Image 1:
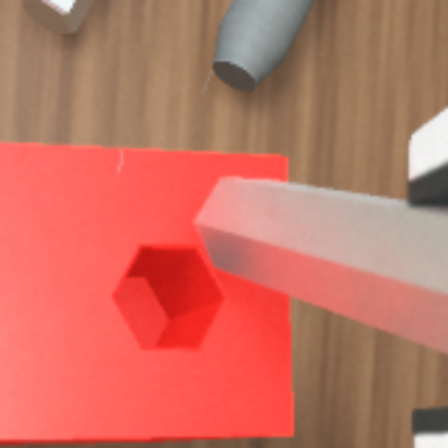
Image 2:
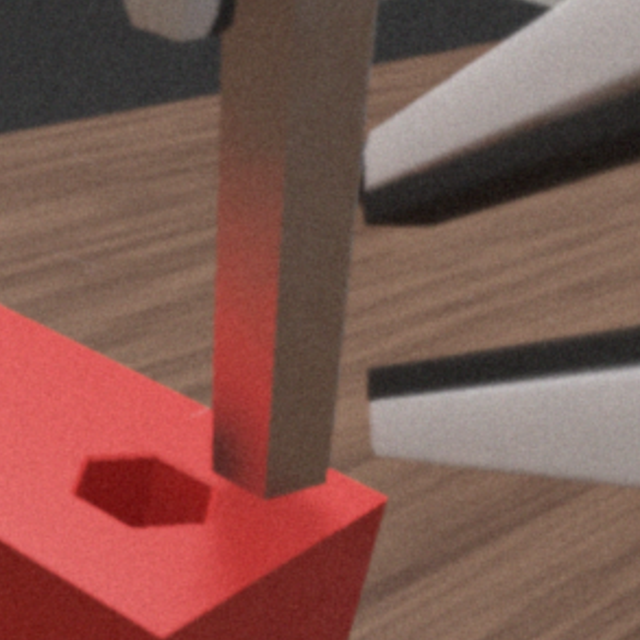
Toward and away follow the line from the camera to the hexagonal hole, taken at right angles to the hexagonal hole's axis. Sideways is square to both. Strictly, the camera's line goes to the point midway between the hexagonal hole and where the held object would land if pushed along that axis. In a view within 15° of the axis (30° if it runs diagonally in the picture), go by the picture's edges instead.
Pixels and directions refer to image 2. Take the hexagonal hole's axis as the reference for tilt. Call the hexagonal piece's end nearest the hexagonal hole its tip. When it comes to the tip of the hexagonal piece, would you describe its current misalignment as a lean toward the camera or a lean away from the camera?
Away
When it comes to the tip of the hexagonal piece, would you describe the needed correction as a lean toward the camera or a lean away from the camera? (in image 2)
Toward
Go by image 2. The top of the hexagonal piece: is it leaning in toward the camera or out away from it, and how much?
In toward the camera, 15 degrees
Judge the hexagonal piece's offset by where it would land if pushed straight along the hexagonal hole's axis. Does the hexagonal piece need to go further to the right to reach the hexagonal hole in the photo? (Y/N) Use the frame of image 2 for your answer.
N
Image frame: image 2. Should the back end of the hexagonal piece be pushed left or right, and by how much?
Right, 7°
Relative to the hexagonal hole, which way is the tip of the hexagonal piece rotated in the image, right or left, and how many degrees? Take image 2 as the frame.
Right, 7 degrees
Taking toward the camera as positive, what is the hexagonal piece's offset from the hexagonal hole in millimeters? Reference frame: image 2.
-3 mm
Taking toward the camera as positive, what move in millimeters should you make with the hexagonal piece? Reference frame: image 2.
3 mm
